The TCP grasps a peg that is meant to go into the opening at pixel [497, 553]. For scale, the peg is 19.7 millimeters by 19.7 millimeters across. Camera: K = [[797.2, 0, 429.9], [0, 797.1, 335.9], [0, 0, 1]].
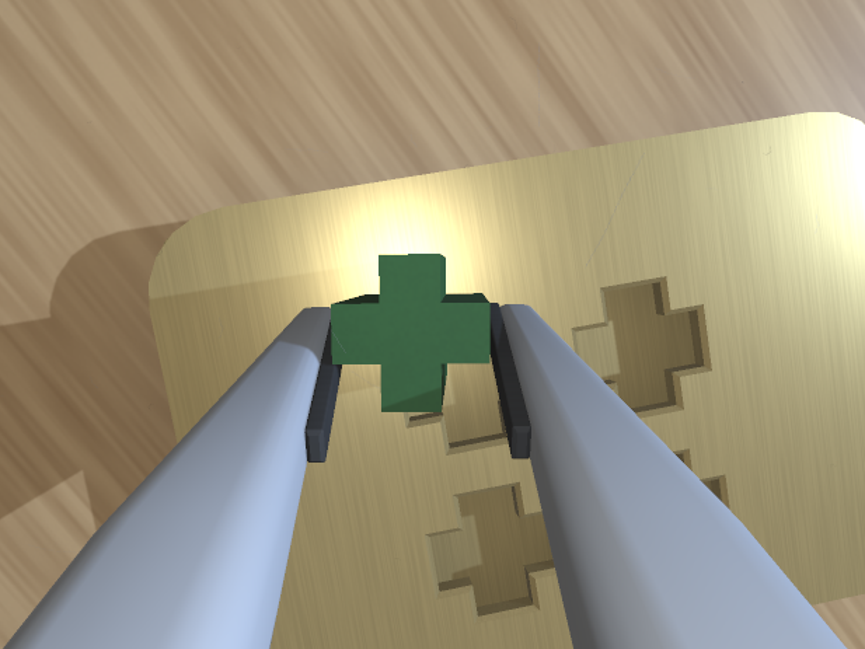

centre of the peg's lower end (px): (423, 316)
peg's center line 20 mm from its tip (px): (417, 325)
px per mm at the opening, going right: 5.5
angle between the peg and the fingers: 20 degrees
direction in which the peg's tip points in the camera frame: [0.04, -0.09, 1.00]
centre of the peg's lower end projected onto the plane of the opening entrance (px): (422, 315)
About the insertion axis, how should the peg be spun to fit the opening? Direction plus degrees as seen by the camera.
CCW 9°
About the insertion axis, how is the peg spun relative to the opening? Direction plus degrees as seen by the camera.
CW 9°
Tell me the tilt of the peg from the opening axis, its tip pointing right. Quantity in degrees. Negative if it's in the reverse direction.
8
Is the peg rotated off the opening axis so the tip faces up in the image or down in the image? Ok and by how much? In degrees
1 degree down
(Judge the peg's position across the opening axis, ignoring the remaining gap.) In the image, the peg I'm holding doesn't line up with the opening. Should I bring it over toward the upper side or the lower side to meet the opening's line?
lower
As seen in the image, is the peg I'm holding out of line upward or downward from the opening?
upward
